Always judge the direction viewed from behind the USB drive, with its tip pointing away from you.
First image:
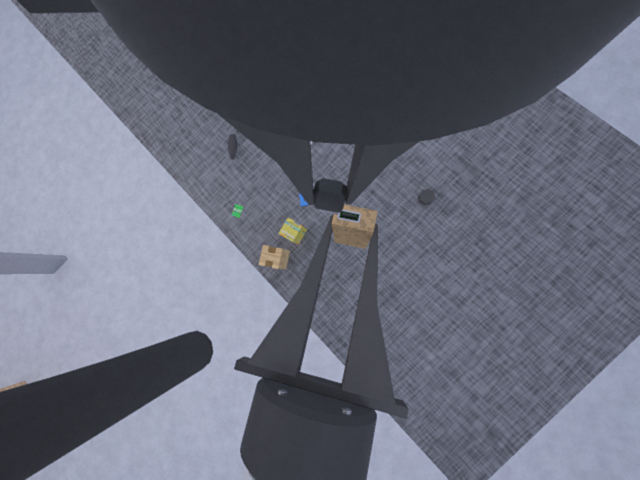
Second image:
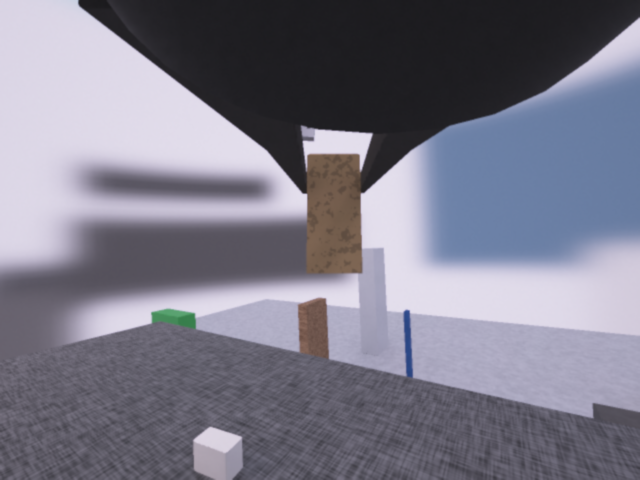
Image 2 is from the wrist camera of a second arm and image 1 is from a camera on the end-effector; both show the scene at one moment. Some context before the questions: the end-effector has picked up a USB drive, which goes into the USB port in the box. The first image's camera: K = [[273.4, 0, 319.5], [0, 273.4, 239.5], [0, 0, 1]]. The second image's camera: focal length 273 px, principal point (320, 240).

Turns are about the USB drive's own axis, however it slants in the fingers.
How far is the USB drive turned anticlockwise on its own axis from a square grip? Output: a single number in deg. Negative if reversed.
-12.2
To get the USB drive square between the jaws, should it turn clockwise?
No
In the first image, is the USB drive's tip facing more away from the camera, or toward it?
Away
